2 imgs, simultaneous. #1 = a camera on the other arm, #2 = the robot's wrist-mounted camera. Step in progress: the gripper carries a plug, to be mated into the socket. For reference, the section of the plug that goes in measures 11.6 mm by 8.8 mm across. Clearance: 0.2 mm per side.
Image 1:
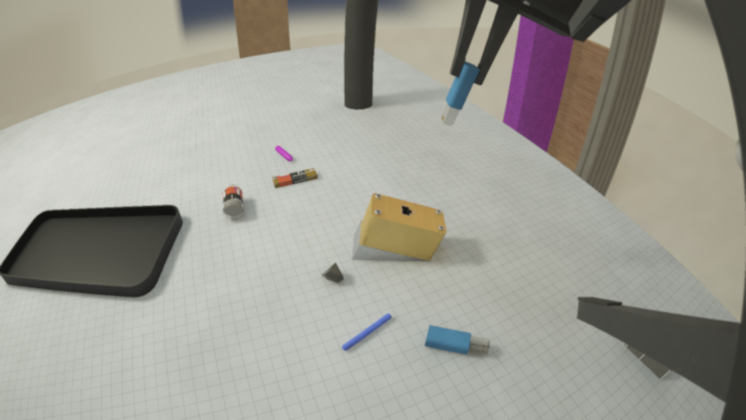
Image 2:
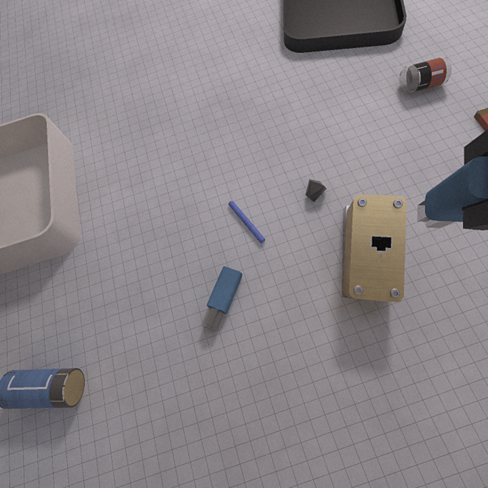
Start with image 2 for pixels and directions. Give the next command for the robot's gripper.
It's lined up and straight, so guide it straight in.

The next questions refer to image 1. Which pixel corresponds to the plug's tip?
(445, 121)

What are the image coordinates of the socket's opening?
(405, 210)

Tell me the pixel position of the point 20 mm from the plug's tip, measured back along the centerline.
(456, 98)

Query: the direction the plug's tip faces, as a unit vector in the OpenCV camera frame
[-0.29, 0.74, 0.60]

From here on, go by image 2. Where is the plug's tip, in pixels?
(432, 214)

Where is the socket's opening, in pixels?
(381, 242)

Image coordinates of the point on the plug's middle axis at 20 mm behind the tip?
(454, 202)

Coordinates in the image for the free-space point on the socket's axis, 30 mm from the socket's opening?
(393, 235)

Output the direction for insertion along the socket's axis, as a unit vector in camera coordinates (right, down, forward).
[0.16, 0.12, 0.98]

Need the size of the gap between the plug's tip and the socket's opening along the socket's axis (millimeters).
89.7

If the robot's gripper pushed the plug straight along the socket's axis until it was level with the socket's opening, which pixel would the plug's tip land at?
(381, 242)

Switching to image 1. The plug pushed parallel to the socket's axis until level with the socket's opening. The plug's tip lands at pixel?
(405, 210)
